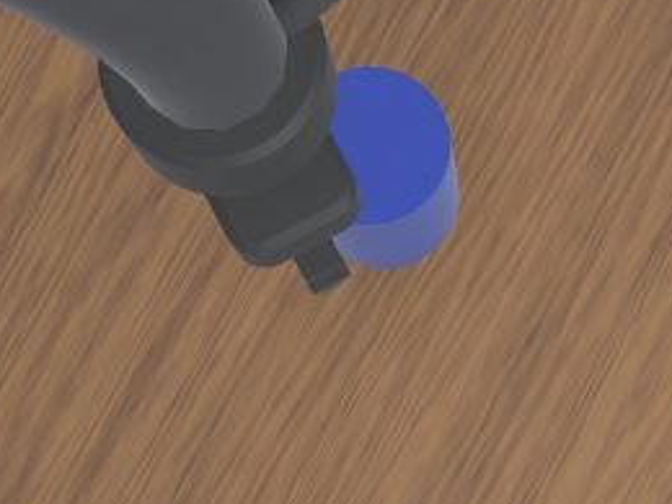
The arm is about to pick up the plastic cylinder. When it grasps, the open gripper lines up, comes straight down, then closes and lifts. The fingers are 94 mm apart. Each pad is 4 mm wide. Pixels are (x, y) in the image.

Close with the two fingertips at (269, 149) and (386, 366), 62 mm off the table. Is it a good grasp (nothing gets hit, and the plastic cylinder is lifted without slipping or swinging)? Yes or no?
No
